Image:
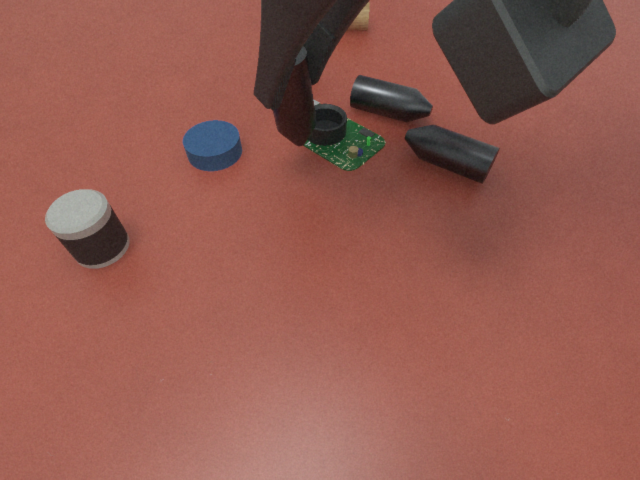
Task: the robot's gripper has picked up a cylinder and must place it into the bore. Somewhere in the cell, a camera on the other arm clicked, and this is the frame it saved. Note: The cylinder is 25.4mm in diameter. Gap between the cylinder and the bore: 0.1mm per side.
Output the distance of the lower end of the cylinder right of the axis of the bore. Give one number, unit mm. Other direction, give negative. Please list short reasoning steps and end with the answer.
Tip at (300, 142), bore at (325, 116)
Gap along the axis ≈ 9.5 mm
Pushed straight in, it lands at (300, 153)
Its miss has a component of 25.2 px left
Scale that way ≈ 1.42 px/mm
Offset = 25.2 / 1.42 = 17.7 mm
Answer: -17.7

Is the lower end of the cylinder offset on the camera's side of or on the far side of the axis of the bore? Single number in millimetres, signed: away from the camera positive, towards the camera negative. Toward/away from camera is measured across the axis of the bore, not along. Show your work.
Tip at (300, 142), bore at (325, 116)
Gap along the axis ≈ 9.5 mm
Pushed straight in, it lands at (300, 153)
Its miss has a component of 36.4 px towards the camera
Scale that way ≈ 0.91 px/mm
Offset = 36.4 / 0.91 = 40.0 mm
Answer: -40.0

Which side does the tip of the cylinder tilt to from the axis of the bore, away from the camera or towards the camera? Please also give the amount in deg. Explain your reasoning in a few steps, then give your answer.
Tip at (300, 142)
30 mm back along its center line: (292, 104)
If it were straight, that would be at (297, 102)
The difference has a component of 0.9 px towards the camera
At about 0.99 px/mm, that's 0.9 / 0.99 = 0.9 mm
Its top leans asin(0.9 / 30) = 2° that way, so its tip points away from the camera
Answer: away, 2 deg

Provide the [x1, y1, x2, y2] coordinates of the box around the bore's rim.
[307, 106, 342, 127]

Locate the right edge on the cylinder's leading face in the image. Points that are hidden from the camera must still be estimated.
(305, 141)

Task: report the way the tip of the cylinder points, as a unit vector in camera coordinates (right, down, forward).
[0.11, 0.58, 0.81]

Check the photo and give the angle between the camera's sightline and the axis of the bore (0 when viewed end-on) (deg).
54 deg

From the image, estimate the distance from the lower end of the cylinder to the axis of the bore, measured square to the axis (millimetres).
43.8 mm
